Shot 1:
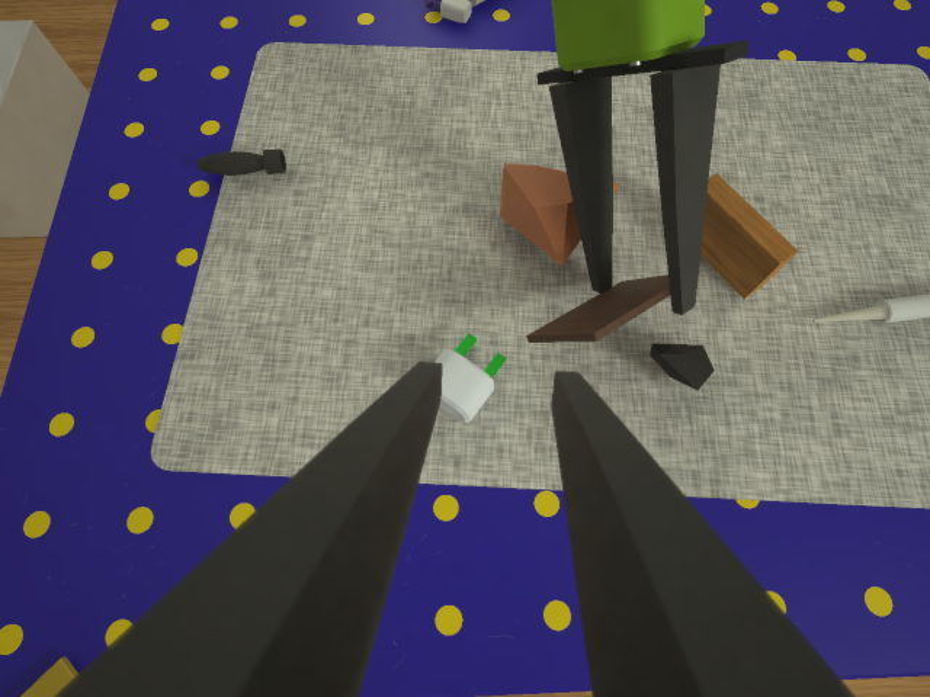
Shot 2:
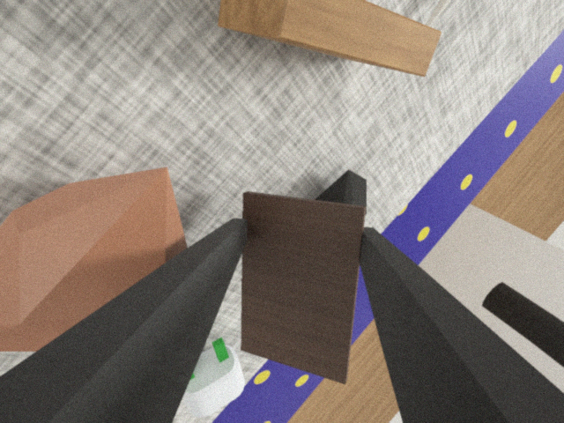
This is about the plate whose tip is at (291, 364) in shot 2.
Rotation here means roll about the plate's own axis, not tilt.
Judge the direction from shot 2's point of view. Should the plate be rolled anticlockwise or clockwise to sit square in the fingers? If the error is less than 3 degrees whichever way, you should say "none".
anticlockwise
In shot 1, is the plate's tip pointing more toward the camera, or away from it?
toward
